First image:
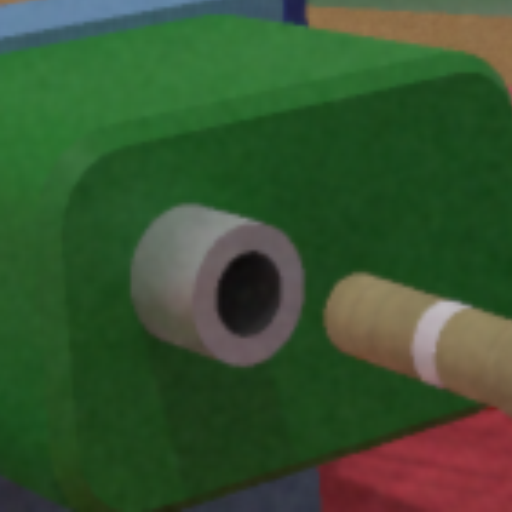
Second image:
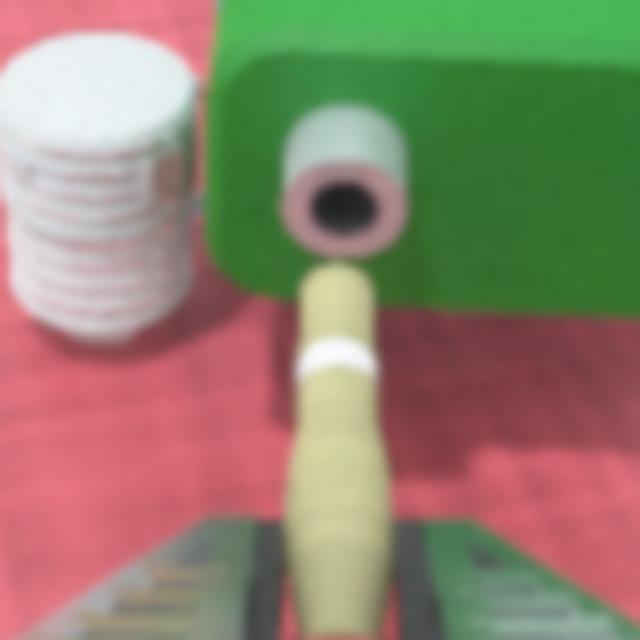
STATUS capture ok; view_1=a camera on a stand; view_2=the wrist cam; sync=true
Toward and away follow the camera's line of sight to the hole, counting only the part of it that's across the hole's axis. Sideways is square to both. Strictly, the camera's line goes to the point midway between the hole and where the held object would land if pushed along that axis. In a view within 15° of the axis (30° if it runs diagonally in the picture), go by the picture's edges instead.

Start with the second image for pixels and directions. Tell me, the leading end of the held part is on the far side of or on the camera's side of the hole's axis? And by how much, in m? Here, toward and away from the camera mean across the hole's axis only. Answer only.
0.002 m to the camera's side
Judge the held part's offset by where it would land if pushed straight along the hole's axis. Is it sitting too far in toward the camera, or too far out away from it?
Too far in toward the camera
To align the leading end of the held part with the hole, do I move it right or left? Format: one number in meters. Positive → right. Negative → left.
+0.001
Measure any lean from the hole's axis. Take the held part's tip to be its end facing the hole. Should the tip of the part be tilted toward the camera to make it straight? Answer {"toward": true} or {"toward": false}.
{"toward": false}
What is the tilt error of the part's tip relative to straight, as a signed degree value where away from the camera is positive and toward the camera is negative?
-2°
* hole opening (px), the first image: (249, 294)
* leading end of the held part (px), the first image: (353, 312)
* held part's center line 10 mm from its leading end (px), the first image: (431, 339)
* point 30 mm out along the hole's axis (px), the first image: (467, 363)
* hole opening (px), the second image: (344, 208)
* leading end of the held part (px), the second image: (336, 290)
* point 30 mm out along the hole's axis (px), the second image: (340, 396)
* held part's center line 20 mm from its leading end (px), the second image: (338, 433)
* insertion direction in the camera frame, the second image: [0.05, -0.56, 0.83]
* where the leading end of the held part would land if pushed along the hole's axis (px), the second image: (339, 196)
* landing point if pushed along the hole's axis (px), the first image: (242, 277)
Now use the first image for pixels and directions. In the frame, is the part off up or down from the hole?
up
